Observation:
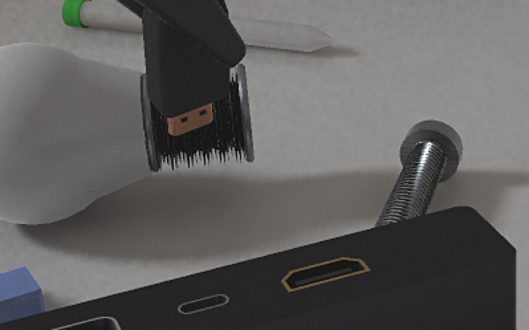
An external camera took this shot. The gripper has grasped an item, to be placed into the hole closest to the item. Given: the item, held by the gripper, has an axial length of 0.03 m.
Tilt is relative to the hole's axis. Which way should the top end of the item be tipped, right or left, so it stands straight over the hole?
It should be tipped left.

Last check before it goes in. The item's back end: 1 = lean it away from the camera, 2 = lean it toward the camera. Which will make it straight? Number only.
1

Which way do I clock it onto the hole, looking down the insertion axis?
Clockwise

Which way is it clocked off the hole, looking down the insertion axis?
Counterclockwise

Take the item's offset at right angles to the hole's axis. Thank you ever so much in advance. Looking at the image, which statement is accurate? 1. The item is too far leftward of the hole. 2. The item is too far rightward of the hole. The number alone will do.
2

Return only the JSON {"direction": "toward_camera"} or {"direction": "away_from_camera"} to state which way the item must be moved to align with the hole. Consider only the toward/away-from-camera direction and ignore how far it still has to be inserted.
{"direction": "toward_camera"}
